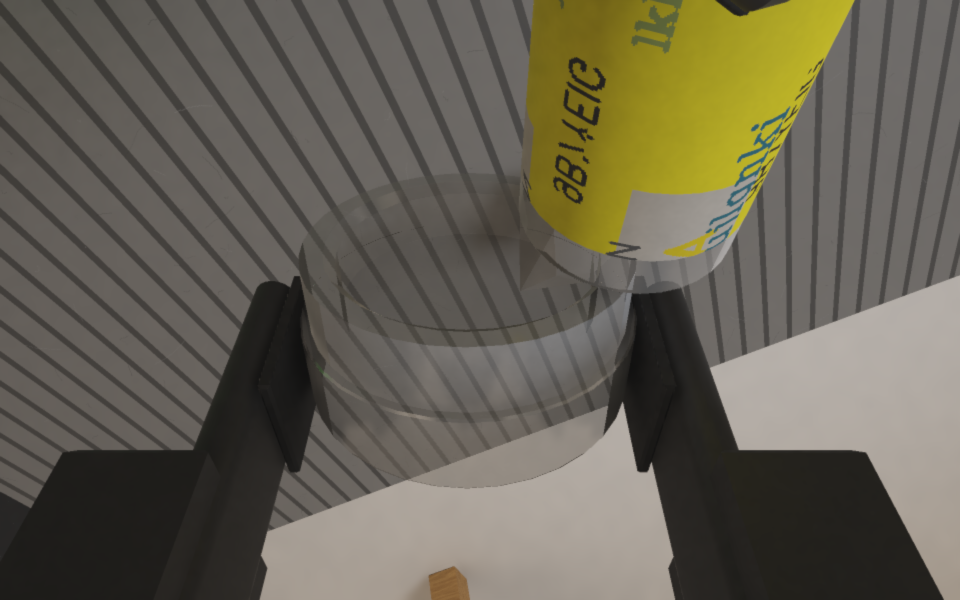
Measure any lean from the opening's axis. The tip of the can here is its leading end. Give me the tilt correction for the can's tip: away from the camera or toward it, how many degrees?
Toward the camera, 19°

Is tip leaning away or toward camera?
away

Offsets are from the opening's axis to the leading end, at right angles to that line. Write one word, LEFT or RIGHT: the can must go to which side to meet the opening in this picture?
LEFT

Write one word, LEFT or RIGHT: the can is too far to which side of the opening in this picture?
RIGHT

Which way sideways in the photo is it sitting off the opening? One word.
right
